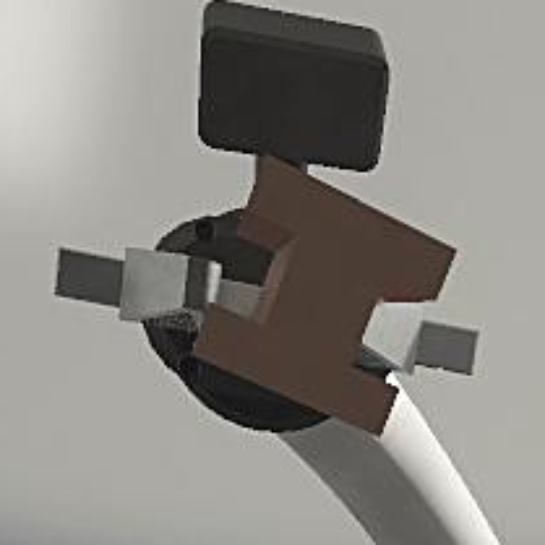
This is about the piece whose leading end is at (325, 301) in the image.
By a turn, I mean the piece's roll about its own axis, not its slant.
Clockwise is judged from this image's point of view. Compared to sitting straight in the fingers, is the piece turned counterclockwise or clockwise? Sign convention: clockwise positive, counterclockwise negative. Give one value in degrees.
14
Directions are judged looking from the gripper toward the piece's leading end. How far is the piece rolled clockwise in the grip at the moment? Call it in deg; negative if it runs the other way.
-14
